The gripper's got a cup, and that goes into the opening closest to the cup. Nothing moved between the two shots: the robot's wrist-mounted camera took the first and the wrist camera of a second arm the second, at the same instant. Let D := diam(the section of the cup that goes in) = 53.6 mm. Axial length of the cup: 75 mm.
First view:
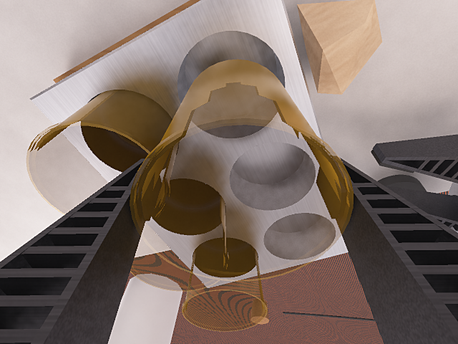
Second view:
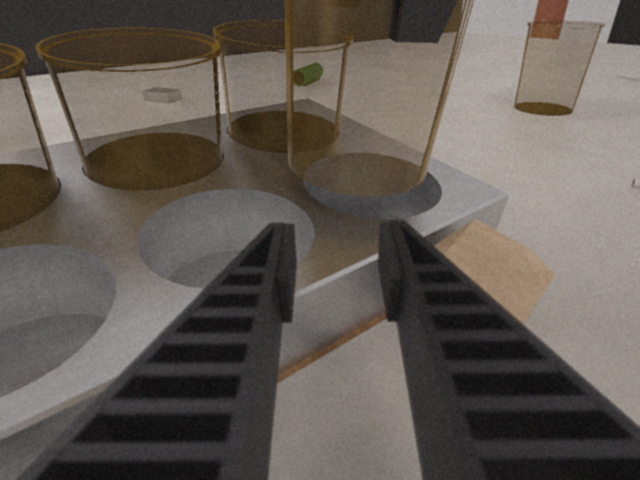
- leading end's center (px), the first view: (236, 114)
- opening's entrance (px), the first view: (231, 91)
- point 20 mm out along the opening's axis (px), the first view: (231, 105)
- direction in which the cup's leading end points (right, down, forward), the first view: [0.01, -0.58, 0.81]
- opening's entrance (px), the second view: (372, 181)
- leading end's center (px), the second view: (356, 162)
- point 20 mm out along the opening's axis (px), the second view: (378, 135)
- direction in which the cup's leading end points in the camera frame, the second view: [-0.07, 0.80, 0.59]
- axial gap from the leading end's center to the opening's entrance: 10 mm
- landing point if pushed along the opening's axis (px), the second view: (354, 185)
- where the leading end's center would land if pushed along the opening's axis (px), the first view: (235, 106)

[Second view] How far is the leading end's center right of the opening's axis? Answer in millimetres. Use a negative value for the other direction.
-7

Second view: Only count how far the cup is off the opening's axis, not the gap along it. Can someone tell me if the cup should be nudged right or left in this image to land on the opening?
It should be nudged right.

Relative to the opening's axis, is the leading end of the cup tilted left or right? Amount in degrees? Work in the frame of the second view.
0°

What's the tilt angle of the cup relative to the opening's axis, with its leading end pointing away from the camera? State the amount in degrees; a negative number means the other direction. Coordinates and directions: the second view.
0

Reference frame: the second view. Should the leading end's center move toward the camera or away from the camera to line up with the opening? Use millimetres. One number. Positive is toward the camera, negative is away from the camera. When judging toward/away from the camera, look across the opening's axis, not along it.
-6

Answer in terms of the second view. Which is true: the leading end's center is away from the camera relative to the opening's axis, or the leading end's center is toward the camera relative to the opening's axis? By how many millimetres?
6 mm toward
